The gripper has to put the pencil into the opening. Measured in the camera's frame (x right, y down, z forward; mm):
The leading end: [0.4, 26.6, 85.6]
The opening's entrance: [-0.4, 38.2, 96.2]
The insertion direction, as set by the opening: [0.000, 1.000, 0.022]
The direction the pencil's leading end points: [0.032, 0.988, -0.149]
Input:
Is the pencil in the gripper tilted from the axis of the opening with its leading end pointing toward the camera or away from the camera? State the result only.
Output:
Toward
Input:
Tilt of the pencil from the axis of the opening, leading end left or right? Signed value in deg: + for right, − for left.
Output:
+1.8
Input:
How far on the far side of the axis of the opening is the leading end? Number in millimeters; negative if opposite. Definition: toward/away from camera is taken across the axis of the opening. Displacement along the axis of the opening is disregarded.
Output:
-10.3
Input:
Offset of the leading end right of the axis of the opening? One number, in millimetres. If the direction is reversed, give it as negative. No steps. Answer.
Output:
+0.8
